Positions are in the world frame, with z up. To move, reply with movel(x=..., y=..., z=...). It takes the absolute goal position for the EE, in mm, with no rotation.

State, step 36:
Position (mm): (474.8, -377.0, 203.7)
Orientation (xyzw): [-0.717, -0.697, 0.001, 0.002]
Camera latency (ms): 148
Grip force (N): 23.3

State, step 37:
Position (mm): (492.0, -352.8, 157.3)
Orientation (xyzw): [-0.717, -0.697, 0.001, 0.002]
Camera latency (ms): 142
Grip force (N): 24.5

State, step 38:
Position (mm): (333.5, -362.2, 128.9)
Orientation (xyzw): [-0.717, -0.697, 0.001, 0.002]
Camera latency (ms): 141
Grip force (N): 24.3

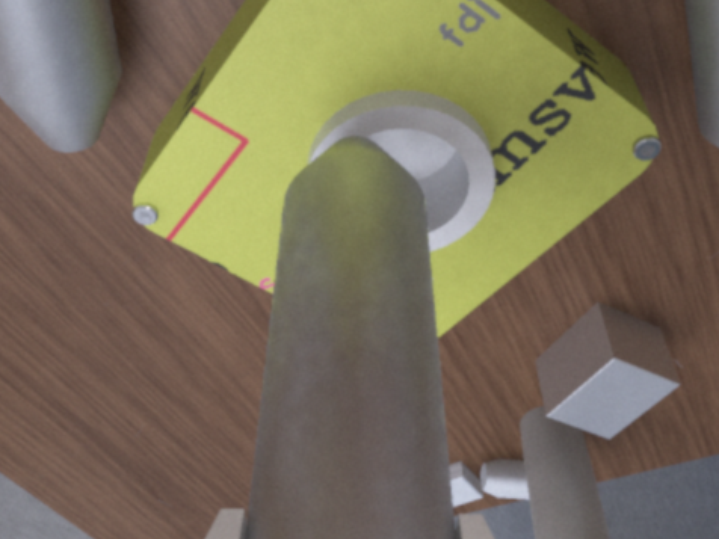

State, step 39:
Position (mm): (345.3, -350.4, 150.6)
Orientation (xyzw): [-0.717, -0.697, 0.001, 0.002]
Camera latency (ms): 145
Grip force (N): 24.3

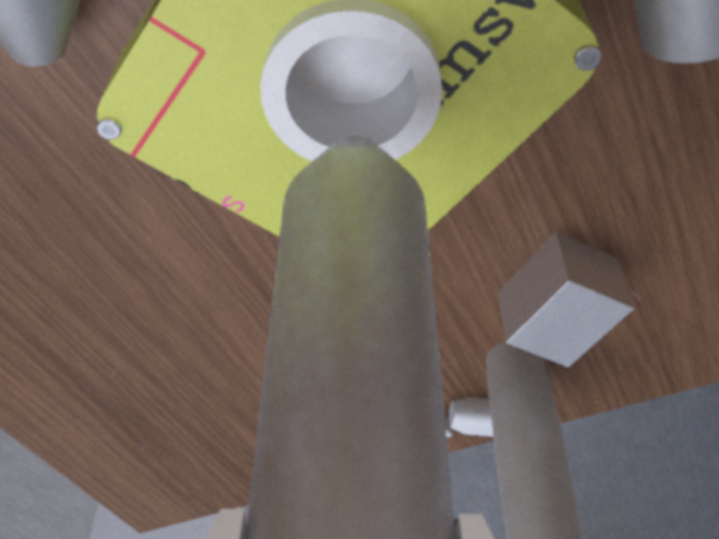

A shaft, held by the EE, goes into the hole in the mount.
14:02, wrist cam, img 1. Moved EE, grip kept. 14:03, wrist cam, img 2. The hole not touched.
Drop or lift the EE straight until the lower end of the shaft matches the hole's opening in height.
movel(x=345.3, y=-350.4, z=123.4)
